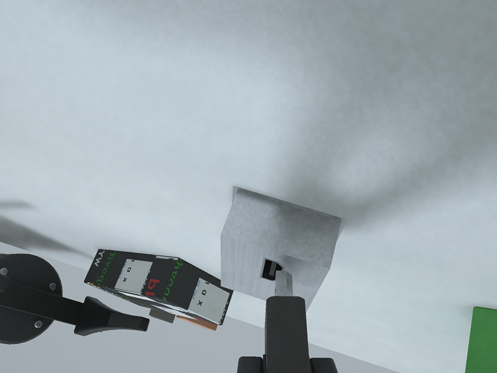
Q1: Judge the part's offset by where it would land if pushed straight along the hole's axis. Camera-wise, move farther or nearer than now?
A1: Farther
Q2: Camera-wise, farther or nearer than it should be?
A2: Nearer
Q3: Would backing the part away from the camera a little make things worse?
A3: No
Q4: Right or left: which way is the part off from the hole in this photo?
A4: It's off to the right.
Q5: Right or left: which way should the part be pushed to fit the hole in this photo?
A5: It should be pushed to the left.
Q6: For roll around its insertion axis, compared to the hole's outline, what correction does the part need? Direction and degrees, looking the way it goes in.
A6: Clockwise 5°
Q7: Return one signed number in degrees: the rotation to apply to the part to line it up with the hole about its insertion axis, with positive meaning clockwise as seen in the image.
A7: 5
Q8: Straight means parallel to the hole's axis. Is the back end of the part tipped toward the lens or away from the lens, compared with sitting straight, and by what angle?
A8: Toward the lens, 13°
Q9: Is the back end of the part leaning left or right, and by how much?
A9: Right, 15°
